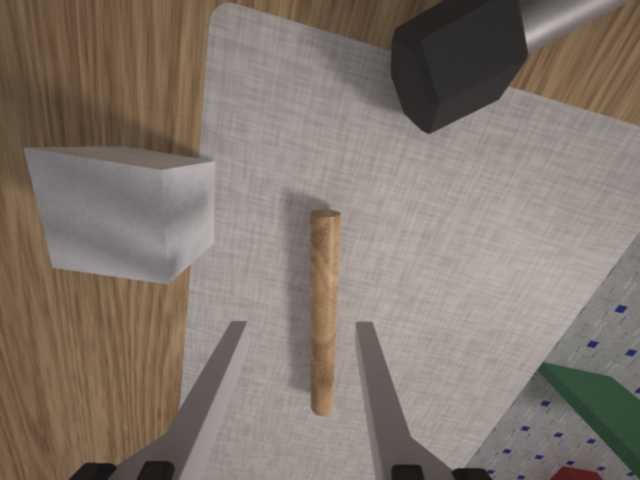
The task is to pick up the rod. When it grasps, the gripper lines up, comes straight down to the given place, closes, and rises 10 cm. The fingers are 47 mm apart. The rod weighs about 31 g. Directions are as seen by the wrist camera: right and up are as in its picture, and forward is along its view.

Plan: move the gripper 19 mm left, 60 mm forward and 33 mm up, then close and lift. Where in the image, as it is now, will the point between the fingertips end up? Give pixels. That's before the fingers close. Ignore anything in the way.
(280, 251)

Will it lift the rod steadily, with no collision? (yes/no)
no

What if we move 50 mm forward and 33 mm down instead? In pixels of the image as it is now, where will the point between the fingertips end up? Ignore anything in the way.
(307, 356)

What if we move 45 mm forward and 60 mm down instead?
(307, 402)

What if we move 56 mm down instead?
(301, 459)

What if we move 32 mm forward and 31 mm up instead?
(305, 258)

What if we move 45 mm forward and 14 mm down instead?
(307, 329)

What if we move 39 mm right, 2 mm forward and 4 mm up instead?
(389, 323)

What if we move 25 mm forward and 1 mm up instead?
(305, 314)

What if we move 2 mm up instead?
(301, 327)
